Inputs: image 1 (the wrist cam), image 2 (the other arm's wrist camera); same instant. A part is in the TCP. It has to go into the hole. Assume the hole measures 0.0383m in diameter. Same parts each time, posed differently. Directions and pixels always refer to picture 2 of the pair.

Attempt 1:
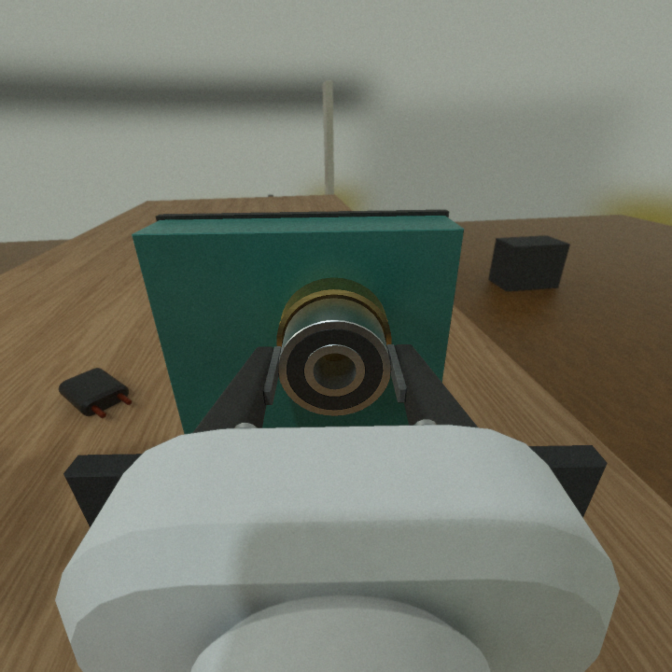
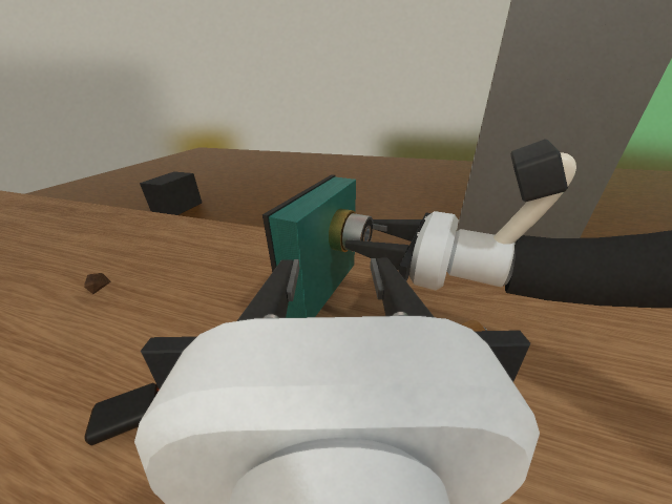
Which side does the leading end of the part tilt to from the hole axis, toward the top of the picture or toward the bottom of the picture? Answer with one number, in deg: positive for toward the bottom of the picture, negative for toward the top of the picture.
0.0
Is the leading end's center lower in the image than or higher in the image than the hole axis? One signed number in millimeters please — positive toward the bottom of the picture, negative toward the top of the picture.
0
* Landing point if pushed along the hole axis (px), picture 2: [349, 231]
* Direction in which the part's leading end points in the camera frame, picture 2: [-0.90, -0.21, 0.38]
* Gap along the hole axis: 1 mm

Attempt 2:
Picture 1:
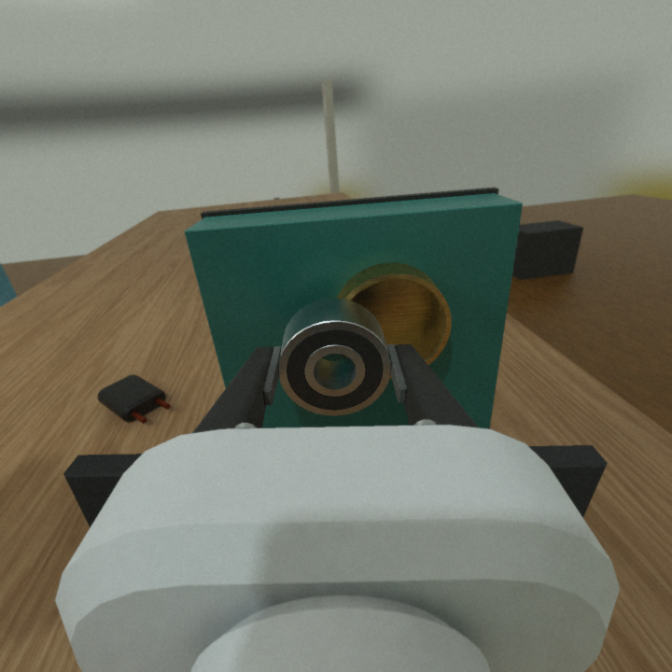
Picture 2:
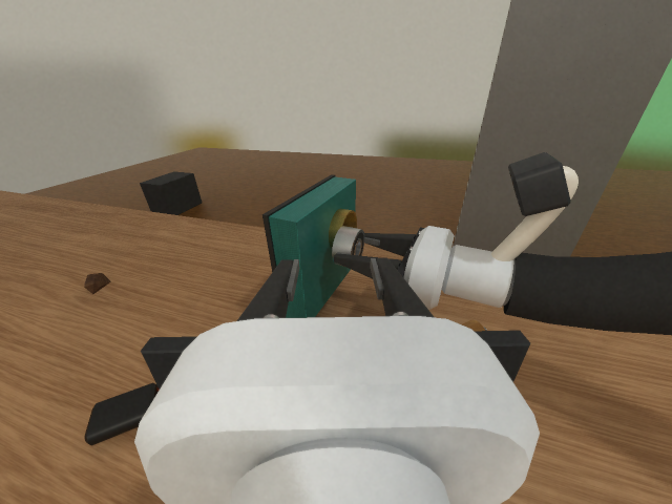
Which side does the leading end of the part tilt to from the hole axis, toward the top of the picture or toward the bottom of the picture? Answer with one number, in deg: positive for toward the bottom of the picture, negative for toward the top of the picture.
0.1
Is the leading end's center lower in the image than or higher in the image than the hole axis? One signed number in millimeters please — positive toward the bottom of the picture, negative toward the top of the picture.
15
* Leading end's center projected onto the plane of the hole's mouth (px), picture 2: [339, 245]
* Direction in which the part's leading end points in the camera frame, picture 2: [-0.91, -0.21, 0.36]
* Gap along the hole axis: 1 mm

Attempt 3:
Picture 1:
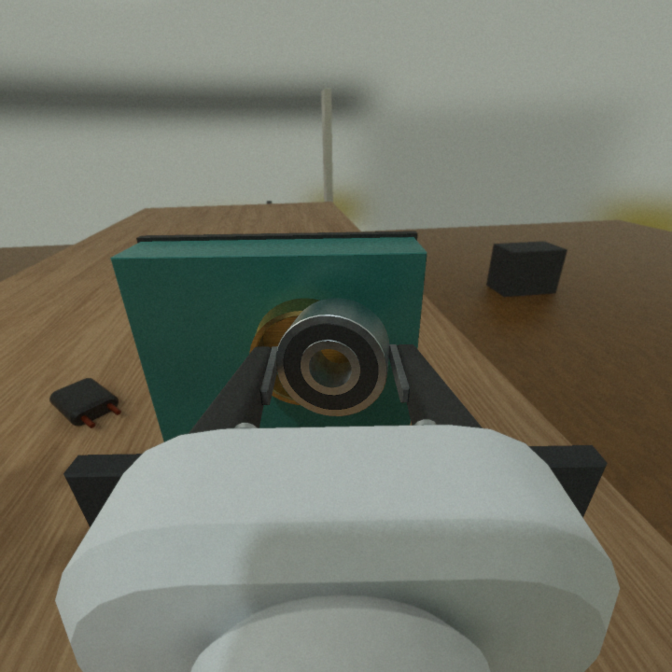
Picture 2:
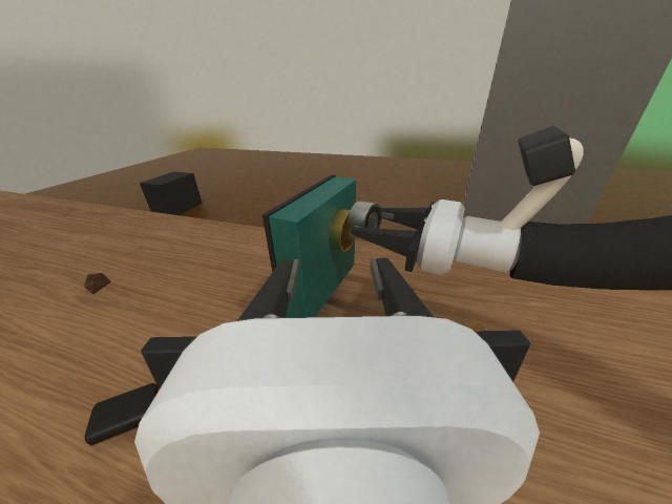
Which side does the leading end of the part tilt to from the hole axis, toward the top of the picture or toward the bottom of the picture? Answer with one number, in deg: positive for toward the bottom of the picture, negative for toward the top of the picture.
-0.8
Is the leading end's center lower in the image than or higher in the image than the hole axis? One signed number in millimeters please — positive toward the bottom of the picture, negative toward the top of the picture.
-14
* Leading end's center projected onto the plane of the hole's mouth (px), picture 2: [354, 218]
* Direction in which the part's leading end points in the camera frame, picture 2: [-0.80, -0.23, 0.55]
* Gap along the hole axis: 4 mm

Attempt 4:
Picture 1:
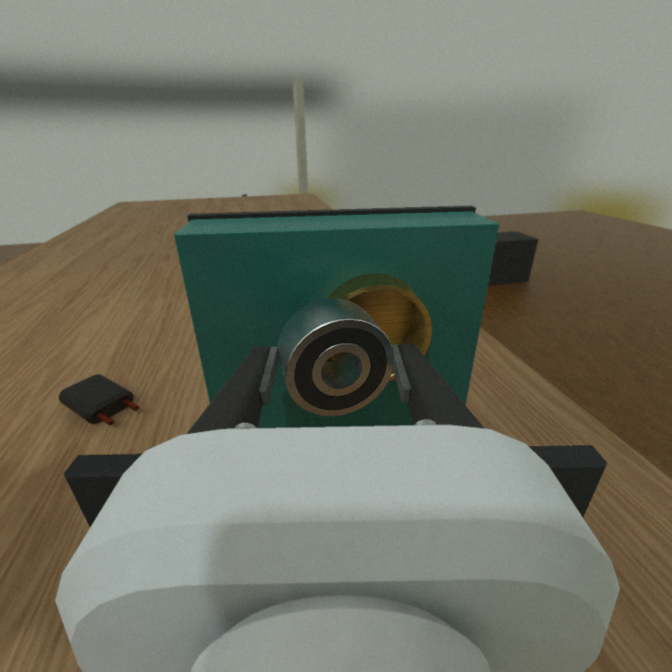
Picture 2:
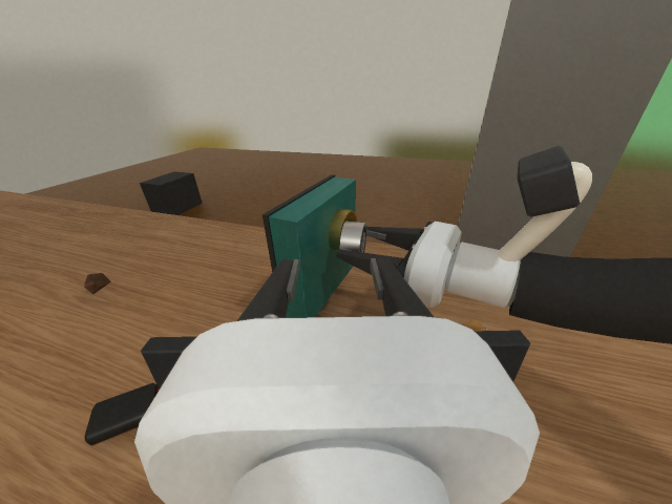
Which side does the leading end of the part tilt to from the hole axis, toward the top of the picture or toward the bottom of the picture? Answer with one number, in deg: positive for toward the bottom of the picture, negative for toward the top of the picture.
5.7
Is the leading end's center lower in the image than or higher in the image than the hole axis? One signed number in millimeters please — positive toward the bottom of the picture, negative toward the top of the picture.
10
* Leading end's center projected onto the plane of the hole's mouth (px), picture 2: [341, 240]
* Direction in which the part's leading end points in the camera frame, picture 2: [-0.97, -0.11, 0.24]
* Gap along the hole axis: 4 mm

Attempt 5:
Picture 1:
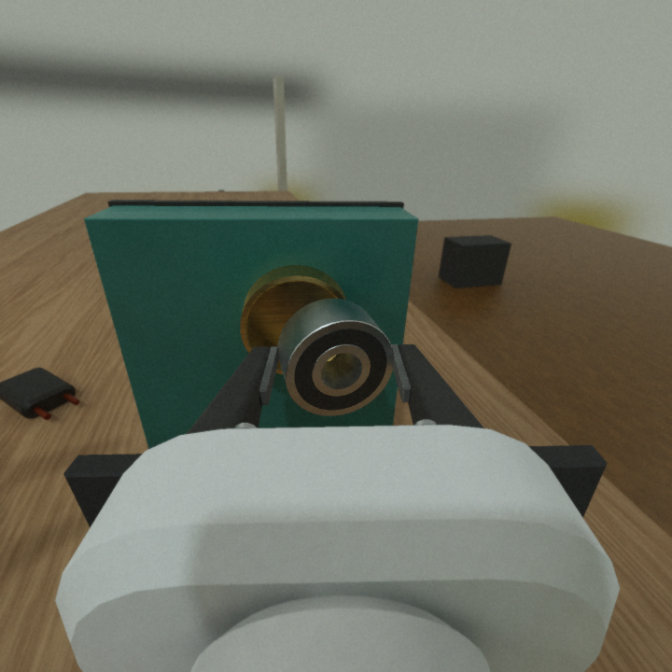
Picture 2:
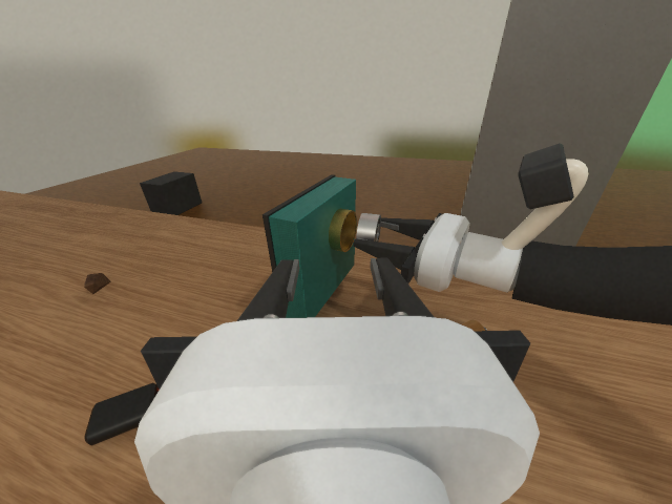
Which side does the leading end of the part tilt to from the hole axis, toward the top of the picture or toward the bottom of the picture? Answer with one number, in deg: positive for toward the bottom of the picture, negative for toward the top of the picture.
3.8
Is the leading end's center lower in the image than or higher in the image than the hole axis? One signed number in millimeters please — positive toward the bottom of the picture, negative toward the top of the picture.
-3
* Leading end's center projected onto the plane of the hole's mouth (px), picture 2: [353, 229]
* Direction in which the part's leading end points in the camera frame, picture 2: [-0.95, -0.15, 0.26]
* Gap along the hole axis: 8 mm
